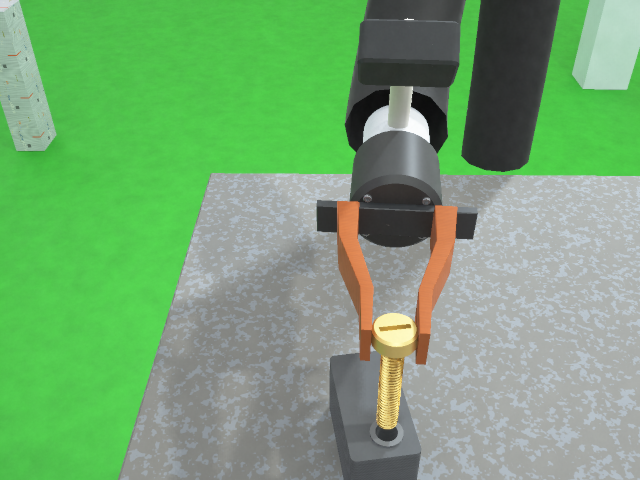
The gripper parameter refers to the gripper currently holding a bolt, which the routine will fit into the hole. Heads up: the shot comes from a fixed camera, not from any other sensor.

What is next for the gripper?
Shift the bolt 1.7 mm to the near side. Then slide it straight in.
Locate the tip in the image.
(386, 421)
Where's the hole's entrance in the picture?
(386, 431)
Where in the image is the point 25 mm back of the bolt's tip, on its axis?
(389, 391)
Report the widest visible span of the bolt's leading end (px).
21
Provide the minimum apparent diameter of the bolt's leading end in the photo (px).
17
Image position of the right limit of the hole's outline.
(397, 433)
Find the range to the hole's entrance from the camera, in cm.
37.3 cm
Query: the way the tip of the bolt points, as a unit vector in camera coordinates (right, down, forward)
[0.00, 0.80, 0.60]
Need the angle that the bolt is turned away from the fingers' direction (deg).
86
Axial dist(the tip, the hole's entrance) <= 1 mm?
no
